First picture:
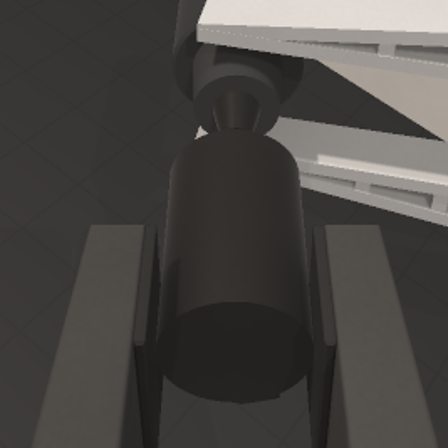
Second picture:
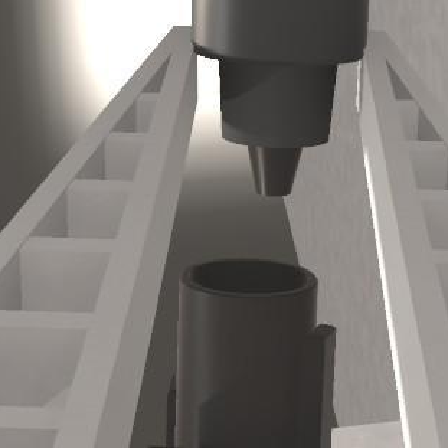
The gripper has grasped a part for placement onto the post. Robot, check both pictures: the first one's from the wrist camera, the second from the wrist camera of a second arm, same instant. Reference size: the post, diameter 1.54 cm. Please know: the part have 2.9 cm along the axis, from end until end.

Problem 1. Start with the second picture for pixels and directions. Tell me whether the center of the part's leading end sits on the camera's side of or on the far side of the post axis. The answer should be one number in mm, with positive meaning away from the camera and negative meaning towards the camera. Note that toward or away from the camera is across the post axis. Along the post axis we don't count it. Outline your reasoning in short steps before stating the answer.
The second picture: leading end at (248, 276), post at (273, 192)
The first picture: leading end at (234, 177), post at (236, 139)
Let g be the gap along the axis, d the offset away from the second picture's camera, and s the offset to the right in the second picture
s ≈ -2.8 mm
In the second picture it looks 11.1 mm out along the axis: 0.97 g - 0.23 d = 11.1
In the first picture it looks 0.0 mm across the axis (right is positive): -1.0 d - 0.04 s = 0.0
Solving: g = 11.5 mm, d = 0.1 mm
=> 0.1
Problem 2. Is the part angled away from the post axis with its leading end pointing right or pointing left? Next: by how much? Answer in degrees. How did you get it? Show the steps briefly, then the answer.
Leading end at (248, 276)
20 mm back along its center line: (243, 421)
If it were straight, that would be at (244, 420)
The difference has a component of 0.1 px left
At about 7.46 px/mm, that's 0.1 / 7.46 = 0.0 mm
Its back end leans asin(0.0 / 20) = 0° that way
=> 0°
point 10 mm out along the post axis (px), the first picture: (235, 184)
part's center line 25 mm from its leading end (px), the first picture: (234, 323)
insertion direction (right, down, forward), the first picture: [0.02, -0.55, 0.83]
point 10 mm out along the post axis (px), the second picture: (270, 266)
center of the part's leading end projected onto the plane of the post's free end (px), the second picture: (251, 191)
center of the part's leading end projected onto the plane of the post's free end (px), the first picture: (236, 125)
